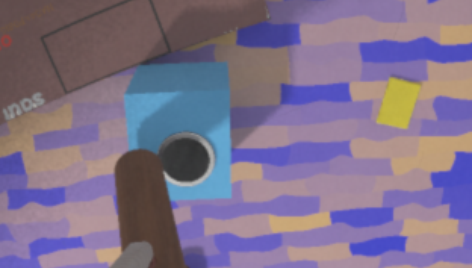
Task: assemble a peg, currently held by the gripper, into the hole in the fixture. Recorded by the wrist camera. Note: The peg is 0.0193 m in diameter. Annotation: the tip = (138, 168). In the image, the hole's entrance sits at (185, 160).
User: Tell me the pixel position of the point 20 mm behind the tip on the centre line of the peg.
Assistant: (142, 195)

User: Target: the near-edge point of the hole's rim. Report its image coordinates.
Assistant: (190, 138)

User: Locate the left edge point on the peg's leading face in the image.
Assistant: (118, 167)

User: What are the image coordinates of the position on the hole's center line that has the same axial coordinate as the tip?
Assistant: (184, 169)

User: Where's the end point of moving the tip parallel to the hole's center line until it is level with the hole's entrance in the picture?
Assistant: (140, 160)

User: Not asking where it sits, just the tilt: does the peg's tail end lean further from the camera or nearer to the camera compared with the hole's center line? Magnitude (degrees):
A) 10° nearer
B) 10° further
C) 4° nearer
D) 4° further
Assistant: D

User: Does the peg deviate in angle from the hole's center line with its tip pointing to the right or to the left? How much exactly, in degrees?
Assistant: 11° left

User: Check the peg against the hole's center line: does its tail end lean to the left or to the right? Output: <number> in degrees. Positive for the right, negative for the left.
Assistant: +11
